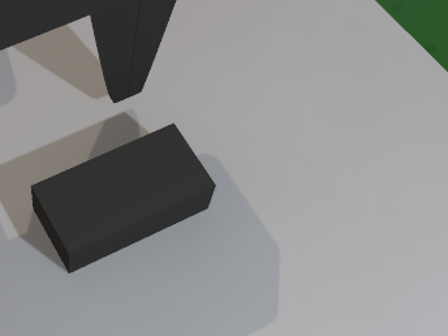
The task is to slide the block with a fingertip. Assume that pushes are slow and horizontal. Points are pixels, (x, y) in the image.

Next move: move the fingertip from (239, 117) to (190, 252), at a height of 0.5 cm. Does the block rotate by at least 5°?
Yes
